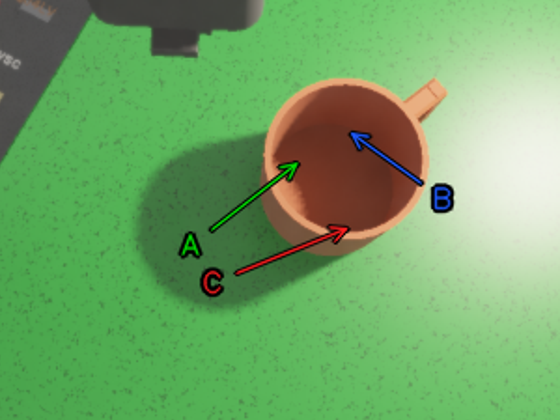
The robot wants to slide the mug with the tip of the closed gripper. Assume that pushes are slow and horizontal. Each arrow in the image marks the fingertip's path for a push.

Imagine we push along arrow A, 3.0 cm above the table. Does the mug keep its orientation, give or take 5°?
No.
